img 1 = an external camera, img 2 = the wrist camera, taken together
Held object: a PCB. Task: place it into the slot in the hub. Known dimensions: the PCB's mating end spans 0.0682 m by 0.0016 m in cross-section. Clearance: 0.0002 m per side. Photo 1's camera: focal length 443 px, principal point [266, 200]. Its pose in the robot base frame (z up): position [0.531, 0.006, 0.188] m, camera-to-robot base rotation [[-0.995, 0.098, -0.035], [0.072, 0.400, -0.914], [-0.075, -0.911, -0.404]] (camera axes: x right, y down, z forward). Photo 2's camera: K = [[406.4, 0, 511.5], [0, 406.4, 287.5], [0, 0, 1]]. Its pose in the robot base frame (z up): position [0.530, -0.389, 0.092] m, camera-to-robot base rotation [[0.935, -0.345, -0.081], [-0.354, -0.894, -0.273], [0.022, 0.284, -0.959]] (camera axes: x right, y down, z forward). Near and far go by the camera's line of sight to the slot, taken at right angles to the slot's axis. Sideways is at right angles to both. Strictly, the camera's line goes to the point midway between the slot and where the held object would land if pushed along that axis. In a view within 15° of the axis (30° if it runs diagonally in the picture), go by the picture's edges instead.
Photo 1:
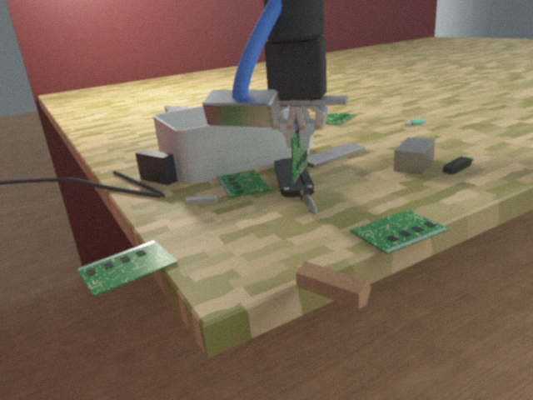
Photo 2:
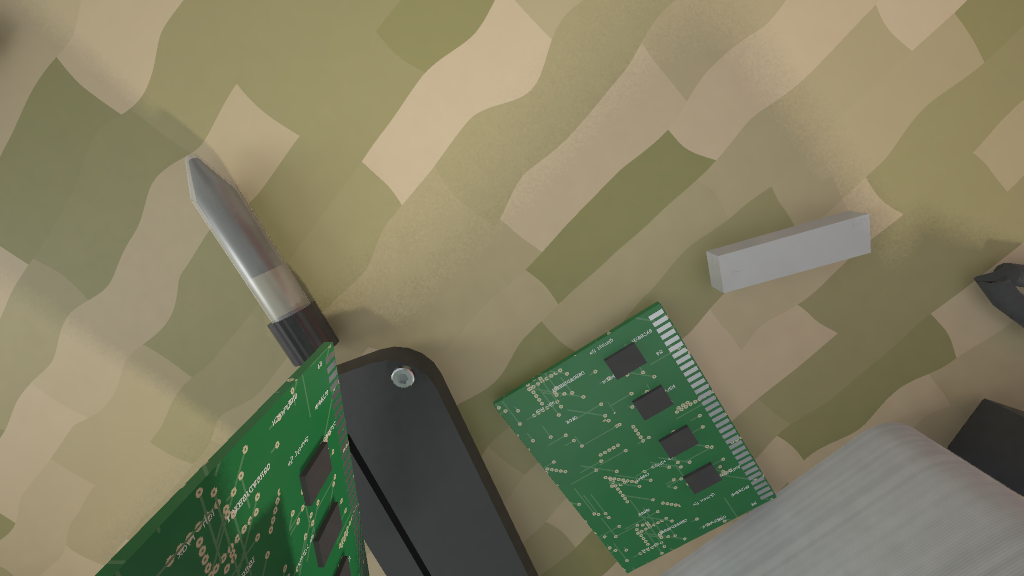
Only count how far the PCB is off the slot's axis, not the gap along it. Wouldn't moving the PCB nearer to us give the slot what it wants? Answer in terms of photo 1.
No
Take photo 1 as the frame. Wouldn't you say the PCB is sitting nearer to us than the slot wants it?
Yes
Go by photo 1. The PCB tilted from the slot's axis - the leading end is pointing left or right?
Left
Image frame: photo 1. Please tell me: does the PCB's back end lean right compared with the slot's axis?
Yes
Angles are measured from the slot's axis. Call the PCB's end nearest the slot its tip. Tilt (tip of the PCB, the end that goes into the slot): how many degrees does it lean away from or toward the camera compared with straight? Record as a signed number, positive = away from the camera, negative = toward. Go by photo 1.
-2°
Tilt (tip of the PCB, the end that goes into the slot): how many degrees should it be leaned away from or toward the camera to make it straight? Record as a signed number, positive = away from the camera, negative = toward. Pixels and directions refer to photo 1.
2°
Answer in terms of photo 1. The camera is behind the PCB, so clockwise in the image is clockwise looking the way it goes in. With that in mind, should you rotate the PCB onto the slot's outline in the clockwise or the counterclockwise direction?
Rotate it in the counterclockwise direction.
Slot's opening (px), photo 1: [299, 173]
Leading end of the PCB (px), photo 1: [300, 173]
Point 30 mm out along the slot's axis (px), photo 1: [298, 148]
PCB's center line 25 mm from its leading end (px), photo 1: [299, 151]
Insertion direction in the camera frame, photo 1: [0.08, 0.91, 0.40]
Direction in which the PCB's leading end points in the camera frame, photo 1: [0.04, 0.93, 0.38]
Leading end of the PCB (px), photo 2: [351, 482]
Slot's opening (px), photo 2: [405, 538]
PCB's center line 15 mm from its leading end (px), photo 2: [321, 545]
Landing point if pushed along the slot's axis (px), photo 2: [366, 451]
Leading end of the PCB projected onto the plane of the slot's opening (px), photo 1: [300, 182]
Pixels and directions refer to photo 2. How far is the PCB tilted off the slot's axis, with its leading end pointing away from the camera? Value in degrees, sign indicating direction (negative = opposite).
-3
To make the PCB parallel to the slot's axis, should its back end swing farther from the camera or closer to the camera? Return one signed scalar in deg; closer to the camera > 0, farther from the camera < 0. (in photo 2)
3
